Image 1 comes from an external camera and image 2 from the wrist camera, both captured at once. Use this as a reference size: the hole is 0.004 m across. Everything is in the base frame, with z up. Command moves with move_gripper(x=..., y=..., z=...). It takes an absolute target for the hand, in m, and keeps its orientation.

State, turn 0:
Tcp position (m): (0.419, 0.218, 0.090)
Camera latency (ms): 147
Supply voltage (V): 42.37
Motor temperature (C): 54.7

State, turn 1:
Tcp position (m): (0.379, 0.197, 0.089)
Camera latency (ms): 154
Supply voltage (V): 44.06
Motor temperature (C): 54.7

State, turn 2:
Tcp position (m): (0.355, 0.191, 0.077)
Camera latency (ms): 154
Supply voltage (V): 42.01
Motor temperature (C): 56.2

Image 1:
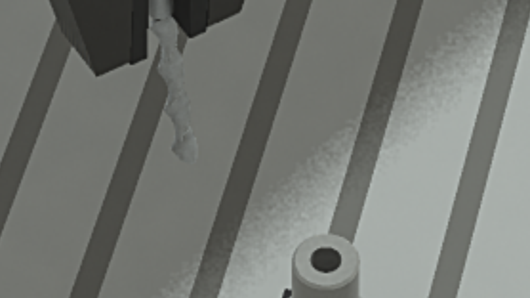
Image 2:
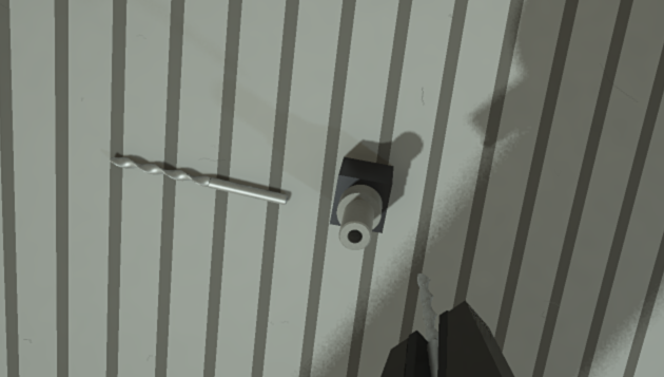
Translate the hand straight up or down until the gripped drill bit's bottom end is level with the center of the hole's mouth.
move_gripper(x=0.355, y=0.191, z=0.064)
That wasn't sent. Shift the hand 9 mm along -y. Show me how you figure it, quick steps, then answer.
Now at (0.355, 0.191, 0.077)
Move by (0.000, -0.009, 0.000)
x: 0.355 + 0.000 = 0.355
y: 0.191 - 0.009 = 0.182
z: 0.077 + 0.000 = 0.077
Final answer: move_gripper(x=0.355, y=0.182, z=0.077)
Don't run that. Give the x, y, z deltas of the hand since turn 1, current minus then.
(-0.024, -0.006, -0.012)
